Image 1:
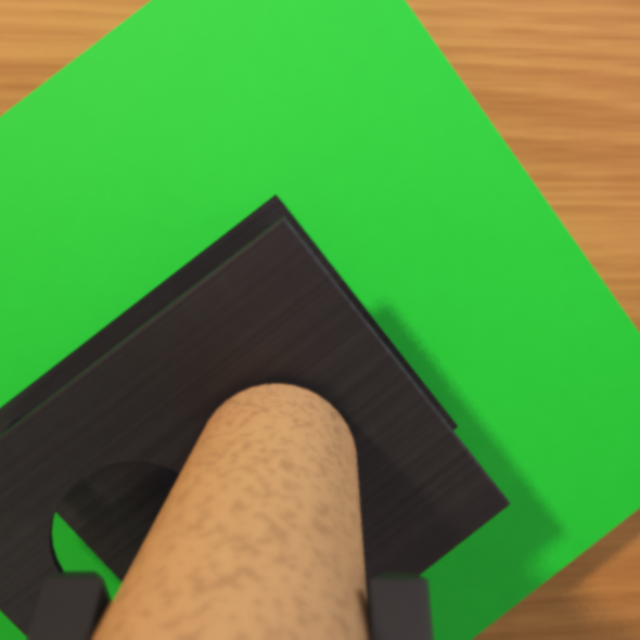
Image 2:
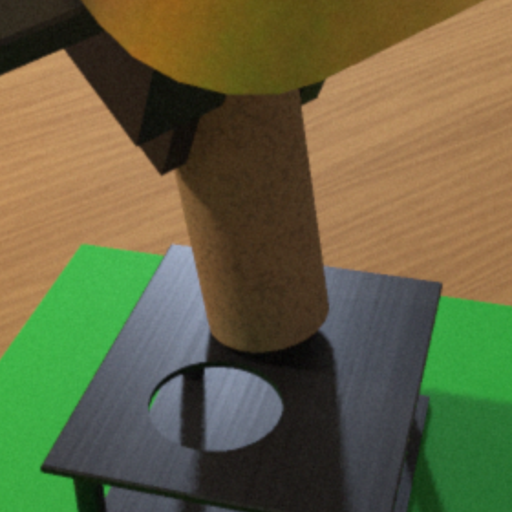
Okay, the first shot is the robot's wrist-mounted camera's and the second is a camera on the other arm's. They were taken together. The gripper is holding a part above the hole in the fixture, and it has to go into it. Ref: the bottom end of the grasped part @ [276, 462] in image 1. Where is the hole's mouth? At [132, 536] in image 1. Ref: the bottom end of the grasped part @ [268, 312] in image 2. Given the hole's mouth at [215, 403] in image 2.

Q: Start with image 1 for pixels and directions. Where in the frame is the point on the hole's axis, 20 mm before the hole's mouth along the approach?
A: [108, 626]
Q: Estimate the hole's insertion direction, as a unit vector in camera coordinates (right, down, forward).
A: [-0.12, -0.14, 0.98]
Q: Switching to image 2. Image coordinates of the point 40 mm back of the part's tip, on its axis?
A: [234, 124]
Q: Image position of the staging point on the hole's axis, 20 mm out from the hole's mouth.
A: [212, 311]
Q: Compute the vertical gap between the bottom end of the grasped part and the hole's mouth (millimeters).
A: 3.1 mm
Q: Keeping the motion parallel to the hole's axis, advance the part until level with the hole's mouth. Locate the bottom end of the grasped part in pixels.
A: [268, 325]
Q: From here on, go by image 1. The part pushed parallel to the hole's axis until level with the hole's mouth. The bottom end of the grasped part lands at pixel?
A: [275, 453]
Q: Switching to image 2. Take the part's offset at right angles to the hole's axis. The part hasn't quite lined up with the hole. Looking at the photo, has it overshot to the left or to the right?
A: It has overshot to the right.
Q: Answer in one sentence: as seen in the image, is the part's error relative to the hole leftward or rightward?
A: Its error is rightward.
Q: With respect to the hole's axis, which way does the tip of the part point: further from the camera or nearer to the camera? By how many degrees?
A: 0°
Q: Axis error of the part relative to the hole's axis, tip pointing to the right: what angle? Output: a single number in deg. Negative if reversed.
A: 8
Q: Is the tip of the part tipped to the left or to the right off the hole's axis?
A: right
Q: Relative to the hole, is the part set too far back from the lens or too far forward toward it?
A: Too far back from the lens, 22.0 mm.
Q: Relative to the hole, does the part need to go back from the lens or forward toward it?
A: Forward toward the lens, 22.0 mm.
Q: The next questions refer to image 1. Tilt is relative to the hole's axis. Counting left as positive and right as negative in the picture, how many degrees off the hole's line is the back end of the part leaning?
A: 7°
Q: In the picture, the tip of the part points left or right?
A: right
